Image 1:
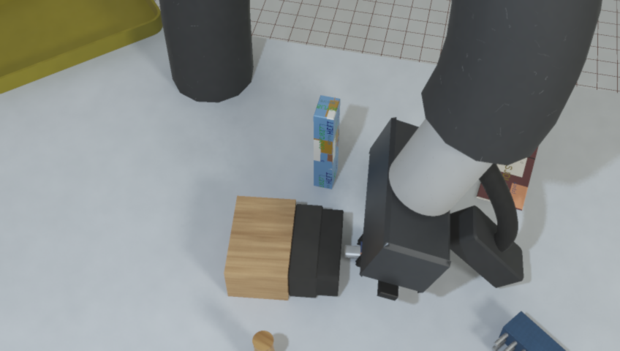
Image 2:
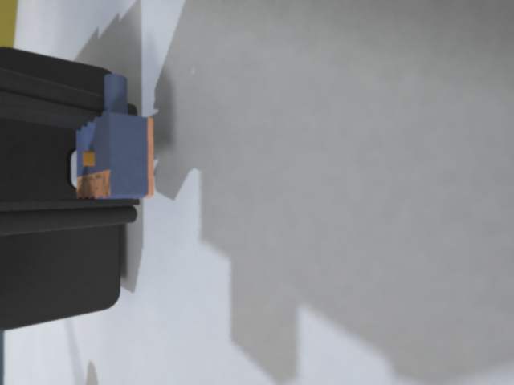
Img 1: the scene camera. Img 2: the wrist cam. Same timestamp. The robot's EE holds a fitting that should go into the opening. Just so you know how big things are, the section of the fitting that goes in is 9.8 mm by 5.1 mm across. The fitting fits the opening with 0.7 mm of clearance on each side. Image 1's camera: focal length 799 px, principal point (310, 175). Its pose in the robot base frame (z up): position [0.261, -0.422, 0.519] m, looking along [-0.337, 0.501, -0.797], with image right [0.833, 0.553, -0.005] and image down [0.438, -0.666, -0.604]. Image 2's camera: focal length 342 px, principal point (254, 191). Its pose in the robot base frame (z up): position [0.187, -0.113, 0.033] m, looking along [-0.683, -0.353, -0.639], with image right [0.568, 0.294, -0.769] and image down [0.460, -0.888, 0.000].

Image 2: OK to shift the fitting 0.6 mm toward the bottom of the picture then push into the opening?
Not yet. That move goes the wrong way. Move the fitting 0.6 mm toward the top of the picture. Then guide it straight in.

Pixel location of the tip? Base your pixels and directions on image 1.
(344, 251)

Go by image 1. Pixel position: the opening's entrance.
(341, 250)

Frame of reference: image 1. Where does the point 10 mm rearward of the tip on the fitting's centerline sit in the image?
(358, 252)

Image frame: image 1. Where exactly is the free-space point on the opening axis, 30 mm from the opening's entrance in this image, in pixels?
(381, 253)

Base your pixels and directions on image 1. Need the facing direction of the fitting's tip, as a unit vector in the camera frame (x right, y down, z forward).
[-1.00, -0.06, 0.06]

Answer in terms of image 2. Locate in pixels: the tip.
(82, 169)

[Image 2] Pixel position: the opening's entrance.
(81, 168)

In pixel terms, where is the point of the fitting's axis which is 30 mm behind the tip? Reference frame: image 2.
(127, 156)

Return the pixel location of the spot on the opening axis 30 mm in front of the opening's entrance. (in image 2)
(124, 154)

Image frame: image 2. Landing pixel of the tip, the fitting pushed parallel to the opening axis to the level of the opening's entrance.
(80, 170)

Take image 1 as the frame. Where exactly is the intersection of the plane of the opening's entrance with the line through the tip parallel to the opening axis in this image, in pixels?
(341, 250)
